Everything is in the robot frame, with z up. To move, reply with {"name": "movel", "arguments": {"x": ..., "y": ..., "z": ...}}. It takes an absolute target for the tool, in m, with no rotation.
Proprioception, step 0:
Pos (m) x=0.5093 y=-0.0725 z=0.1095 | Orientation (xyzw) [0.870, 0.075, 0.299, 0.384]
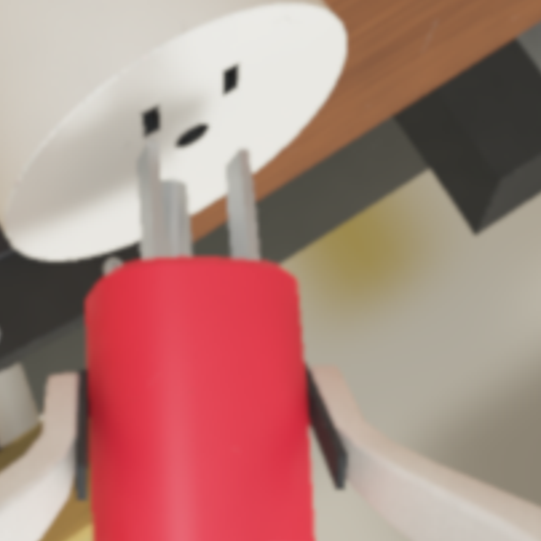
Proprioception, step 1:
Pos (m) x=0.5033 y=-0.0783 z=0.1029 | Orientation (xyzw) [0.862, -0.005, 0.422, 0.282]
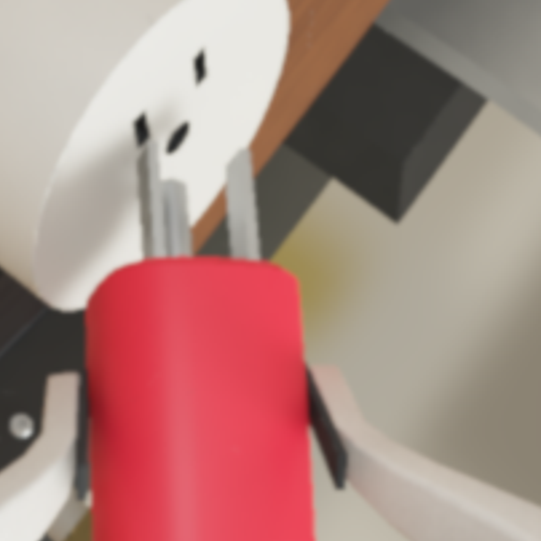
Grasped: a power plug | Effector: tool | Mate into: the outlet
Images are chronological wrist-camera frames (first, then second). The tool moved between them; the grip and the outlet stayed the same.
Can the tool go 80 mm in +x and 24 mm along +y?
{"name": "movel", "arguments": {"x": 0.5833, "y": -0.0543, "z": 0.1029}}
